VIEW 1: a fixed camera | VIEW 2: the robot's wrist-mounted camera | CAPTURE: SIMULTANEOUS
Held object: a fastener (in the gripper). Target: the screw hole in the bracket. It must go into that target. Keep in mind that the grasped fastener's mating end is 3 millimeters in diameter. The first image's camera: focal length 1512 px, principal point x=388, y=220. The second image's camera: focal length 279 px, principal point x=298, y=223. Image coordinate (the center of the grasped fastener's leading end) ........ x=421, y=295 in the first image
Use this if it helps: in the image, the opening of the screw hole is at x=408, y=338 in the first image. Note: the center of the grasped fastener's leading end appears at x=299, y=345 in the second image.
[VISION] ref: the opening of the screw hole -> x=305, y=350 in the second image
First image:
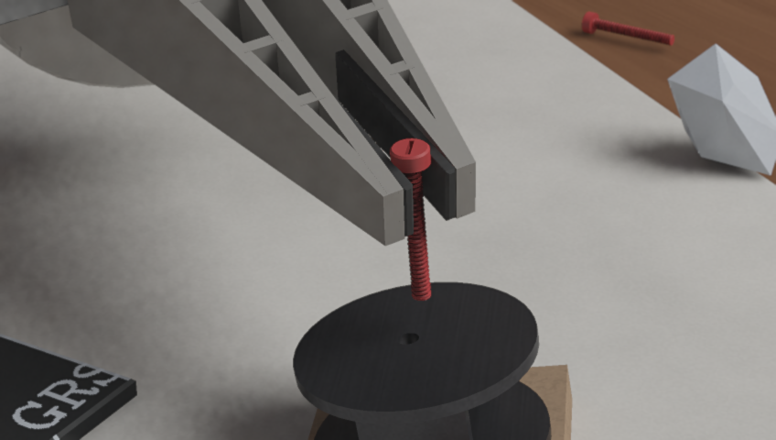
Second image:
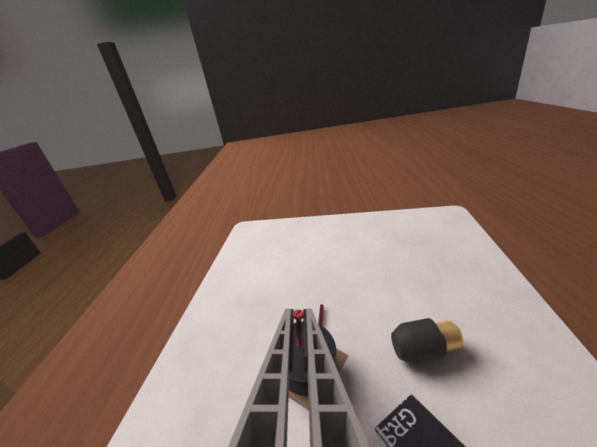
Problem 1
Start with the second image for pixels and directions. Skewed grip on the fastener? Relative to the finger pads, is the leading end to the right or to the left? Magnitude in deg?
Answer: Right, 2°
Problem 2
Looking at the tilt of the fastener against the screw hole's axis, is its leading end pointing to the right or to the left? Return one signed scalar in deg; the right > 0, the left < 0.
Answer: +1
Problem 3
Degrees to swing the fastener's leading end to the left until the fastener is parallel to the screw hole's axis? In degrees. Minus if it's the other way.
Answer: +1
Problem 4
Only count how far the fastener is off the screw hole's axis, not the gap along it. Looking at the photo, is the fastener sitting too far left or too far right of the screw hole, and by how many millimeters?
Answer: Too far left, 3.5 mm
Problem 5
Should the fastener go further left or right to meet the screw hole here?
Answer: right
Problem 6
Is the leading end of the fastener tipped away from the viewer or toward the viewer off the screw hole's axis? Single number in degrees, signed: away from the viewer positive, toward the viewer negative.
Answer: -8
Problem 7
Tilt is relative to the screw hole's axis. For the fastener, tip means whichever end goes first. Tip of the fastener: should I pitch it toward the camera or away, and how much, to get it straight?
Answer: Away, 8°
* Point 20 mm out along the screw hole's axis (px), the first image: x=387, y=220
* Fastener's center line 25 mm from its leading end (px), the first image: x=410, y=152
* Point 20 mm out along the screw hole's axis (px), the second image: x=305, y=330
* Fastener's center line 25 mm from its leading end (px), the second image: x=298, y=313
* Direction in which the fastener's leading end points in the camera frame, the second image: [0.03, 0.89, 0.46]
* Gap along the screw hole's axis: 5.9 mm
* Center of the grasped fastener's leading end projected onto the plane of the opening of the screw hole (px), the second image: x=299, y=351
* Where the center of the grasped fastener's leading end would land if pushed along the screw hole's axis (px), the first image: x=427, y=329
